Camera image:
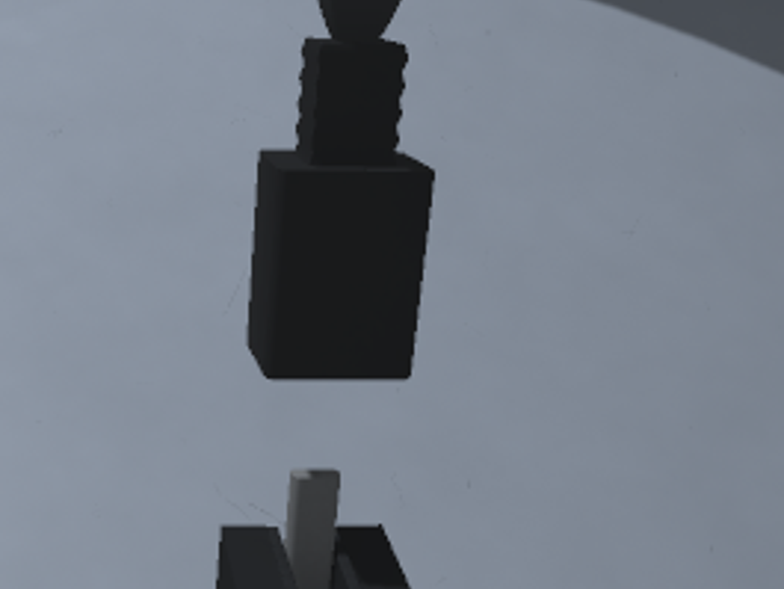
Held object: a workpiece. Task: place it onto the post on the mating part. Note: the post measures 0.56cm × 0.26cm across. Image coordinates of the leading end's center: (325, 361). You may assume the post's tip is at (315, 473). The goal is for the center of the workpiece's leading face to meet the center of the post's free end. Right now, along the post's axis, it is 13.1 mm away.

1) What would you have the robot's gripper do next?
It's lined up and straight, so guide it straight on.
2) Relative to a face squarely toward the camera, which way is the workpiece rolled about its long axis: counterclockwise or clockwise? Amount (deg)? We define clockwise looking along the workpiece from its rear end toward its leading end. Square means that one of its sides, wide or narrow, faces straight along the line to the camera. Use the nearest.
counterclockwise, 14°
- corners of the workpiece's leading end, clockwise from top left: (245, 343), (381, 343), (413, 380), (264, 380)
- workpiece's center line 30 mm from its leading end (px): (351, 70)
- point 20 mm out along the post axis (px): (331, 299)
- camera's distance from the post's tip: 13.4 cm
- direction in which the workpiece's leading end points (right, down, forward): [-0.02, 0.93, 0.37]
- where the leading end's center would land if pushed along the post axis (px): (315, 473)
